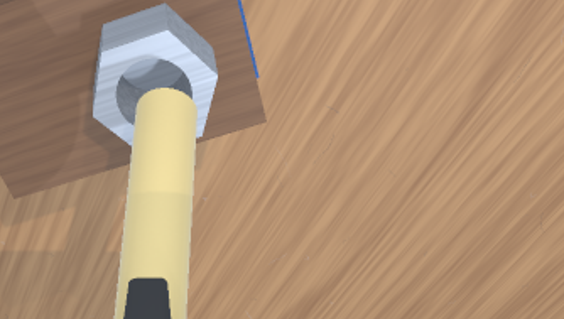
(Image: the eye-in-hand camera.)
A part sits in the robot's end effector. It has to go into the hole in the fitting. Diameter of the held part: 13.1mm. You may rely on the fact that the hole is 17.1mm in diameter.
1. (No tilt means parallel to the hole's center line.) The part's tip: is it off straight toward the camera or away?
Toward, by 16°.
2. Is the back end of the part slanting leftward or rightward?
It slants leftward.
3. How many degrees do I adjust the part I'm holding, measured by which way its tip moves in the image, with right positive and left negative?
-7°
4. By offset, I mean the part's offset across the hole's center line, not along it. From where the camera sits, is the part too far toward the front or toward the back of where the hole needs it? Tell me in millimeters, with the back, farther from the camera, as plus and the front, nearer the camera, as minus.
-1.0 mm
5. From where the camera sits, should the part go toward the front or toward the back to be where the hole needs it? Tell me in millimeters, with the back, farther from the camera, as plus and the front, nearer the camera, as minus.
+1.0 mm
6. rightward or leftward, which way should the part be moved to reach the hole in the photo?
leftward
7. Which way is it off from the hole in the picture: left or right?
Right
